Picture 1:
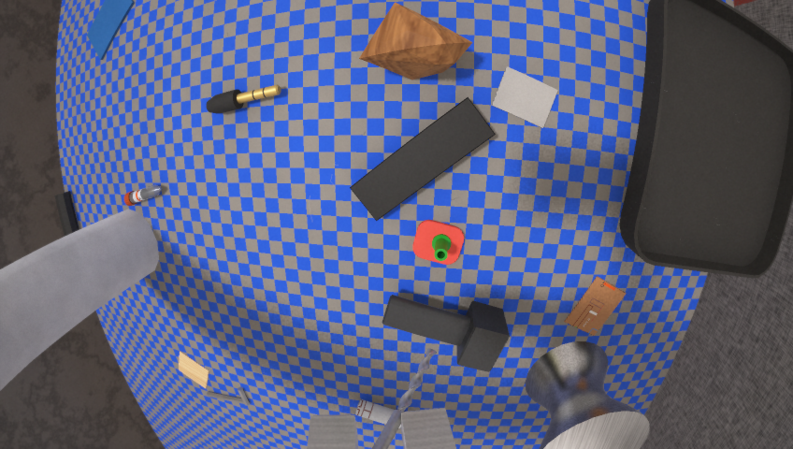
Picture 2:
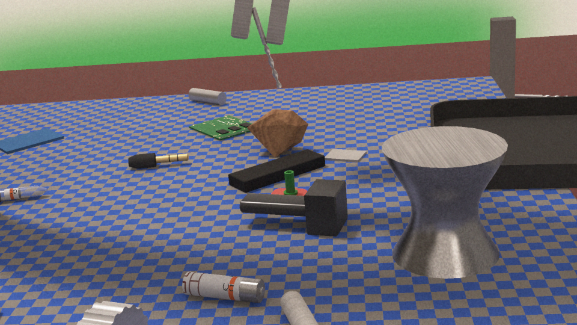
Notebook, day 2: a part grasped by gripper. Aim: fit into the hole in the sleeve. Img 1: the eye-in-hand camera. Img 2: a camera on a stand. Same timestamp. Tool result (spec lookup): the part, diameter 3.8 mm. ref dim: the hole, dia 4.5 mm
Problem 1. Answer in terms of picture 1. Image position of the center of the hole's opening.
[440, 254]

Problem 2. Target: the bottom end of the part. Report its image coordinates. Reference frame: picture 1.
[432, 350]

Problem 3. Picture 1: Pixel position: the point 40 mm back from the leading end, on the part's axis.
[392, 426]

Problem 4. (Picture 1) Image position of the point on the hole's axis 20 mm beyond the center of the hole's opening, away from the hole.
[440, 270]

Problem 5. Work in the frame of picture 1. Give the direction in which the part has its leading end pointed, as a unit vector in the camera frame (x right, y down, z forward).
[0.37, -0.26, 0.89]

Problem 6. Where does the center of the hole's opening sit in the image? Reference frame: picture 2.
[288, 172]

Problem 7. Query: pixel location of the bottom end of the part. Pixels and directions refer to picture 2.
[279, 87]

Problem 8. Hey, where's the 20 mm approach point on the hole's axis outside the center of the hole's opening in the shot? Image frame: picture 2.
[287, 148]

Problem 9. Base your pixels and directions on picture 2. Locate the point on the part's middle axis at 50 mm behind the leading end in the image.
[258, 23]

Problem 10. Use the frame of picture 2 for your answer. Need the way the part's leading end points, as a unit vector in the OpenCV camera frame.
[0.31, 0.90, 0.30]

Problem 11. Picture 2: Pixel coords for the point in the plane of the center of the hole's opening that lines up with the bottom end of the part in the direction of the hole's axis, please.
[287, 176]

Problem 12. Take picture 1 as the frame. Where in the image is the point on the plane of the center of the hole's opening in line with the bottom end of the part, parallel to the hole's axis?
[438, 270]

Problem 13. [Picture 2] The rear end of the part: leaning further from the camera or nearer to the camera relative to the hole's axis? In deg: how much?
Further, 2.5°

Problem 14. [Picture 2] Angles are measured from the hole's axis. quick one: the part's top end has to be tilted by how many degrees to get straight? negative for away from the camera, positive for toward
+2.5°

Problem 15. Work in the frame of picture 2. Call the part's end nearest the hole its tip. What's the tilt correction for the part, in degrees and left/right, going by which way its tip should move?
13.3° left

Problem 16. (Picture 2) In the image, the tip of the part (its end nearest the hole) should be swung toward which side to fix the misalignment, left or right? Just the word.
left

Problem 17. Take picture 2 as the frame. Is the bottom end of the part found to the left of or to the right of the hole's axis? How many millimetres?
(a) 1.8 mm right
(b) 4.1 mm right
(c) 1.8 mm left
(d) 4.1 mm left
c

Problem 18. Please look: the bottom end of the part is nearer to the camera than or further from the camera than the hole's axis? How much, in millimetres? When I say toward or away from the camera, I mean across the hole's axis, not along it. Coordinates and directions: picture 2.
Nearer, 9.5 mm

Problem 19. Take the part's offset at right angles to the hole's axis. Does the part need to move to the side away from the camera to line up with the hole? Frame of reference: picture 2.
Yes
